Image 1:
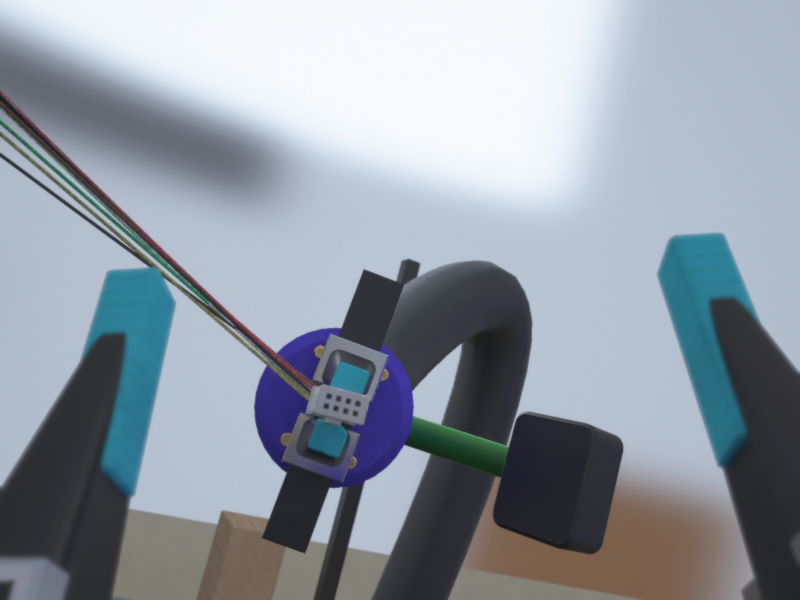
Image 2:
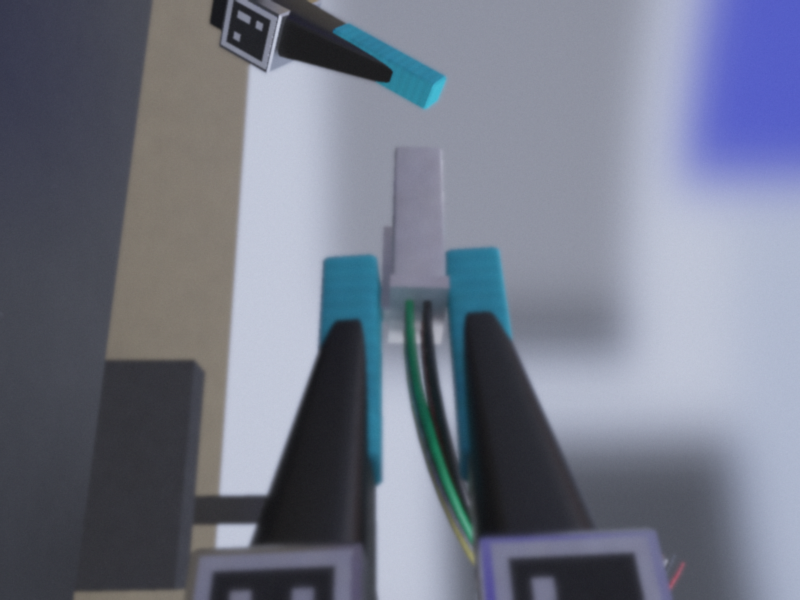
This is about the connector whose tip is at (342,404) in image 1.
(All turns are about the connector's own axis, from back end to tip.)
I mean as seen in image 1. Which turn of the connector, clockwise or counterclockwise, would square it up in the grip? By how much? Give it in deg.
5.6° clockwise

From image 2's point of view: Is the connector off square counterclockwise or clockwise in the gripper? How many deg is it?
5.6° clockwise

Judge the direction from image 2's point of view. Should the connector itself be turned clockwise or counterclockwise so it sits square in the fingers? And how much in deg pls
5.6° counterclockwise

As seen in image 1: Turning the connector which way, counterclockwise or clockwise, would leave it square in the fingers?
Clockwise
